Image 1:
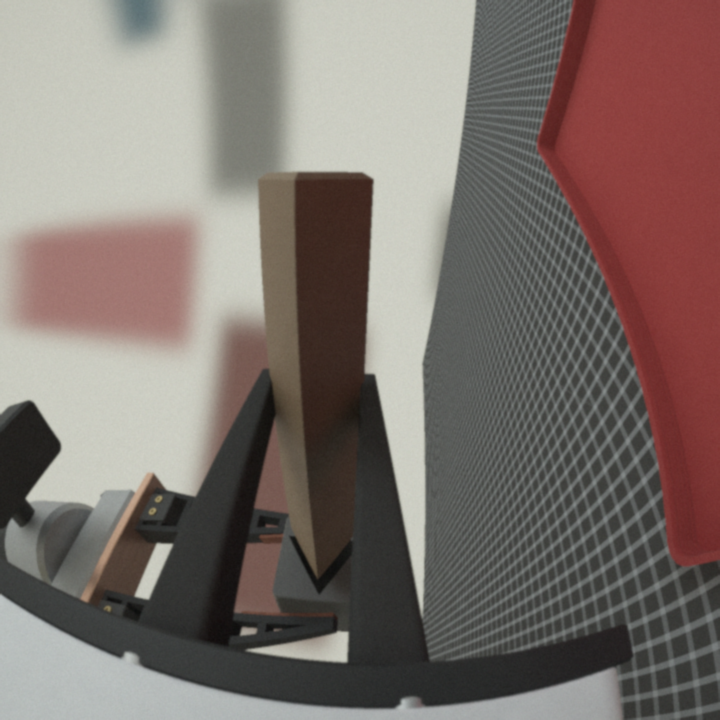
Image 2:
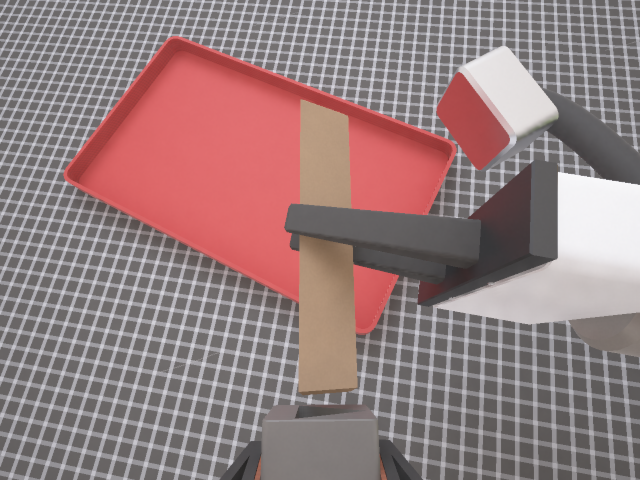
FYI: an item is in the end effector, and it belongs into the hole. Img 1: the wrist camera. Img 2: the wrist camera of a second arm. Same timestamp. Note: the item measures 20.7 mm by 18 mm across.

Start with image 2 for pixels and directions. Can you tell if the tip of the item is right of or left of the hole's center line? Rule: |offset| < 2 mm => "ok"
ok
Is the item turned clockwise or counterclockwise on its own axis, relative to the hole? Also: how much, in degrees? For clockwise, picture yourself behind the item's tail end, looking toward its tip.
0 degrees
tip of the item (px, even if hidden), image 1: (321, 547)
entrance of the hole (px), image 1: (323, 556)
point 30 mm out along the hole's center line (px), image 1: (318, 500)
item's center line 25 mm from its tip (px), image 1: (318, 498)
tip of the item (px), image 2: (319, 391)
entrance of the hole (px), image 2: (320, 411)
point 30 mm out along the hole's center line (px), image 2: (319, 312)
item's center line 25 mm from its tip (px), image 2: (318, 310)
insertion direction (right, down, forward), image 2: [0.01, 0.96, -0.28]
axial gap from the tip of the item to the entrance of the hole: 5.6 mm
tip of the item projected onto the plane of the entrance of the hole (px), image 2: (319, 411)
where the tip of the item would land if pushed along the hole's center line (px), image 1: (322, 556)
